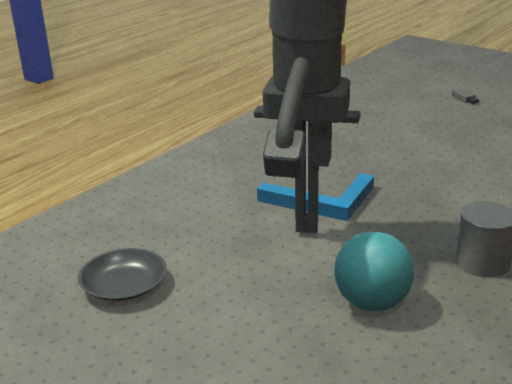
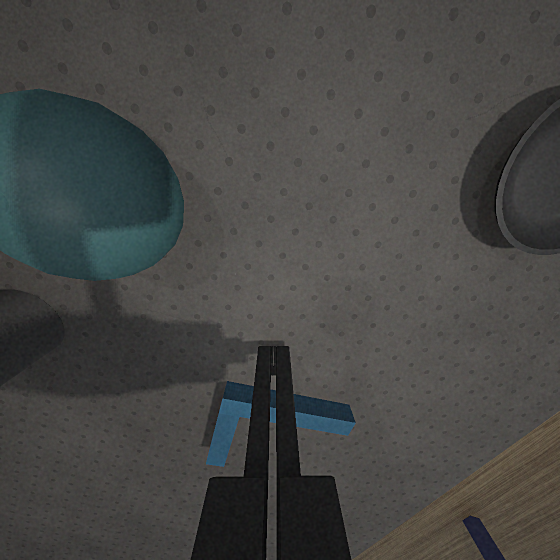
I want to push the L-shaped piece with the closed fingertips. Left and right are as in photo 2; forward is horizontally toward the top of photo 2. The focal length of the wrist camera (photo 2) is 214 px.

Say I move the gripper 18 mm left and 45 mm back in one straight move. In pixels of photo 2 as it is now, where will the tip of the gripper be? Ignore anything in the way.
[251, 397]

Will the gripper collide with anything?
Yes.
